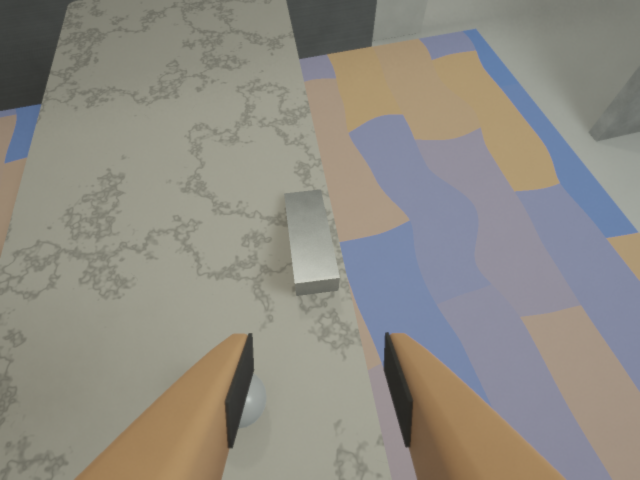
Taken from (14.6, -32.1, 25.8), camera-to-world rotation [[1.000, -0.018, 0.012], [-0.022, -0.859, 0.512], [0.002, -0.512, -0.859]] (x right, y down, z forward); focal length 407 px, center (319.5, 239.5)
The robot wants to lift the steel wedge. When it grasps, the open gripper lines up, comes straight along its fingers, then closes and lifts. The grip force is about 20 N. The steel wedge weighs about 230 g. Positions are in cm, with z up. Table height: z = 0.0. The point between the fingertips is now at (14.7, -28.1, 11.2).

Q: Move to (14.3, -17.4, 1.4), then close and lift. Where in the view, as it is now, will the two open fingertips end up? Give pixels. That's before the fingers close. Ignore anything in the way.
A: (276, 238) and (343, 237)

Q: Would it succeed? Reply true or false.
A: true
